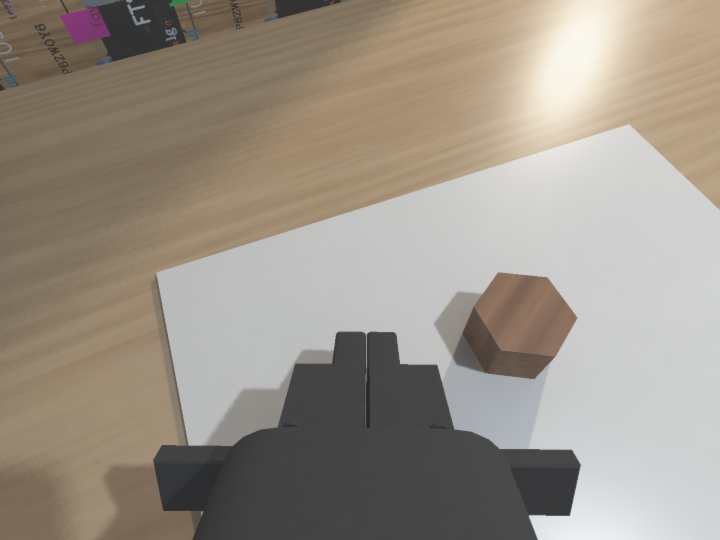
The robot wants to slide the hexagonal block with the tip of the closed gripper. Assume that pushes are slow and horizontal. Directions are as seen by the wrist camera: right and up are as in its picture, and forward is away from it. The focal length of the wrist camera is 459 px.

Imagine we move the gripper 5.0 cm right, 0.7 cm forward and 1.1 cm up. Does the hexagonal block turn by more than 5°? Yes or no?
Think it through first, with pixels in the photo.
The push goes from (366, 357) to (497, 324).
In the photo, it goes mostly right.
The center of mass is at (516, 325). Projected to the push's height, it's at (520, 318).
The push's line passes through the center of mass.
Pushing right, through the center of mass, slides it with almost no turn.
Answer: No

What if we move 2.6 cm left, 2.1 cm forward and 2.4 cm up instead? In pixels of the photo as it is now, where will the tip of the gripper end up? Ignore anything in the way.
(301, 290)

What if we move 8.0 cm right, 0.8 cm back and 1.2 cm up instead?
(595, 328)
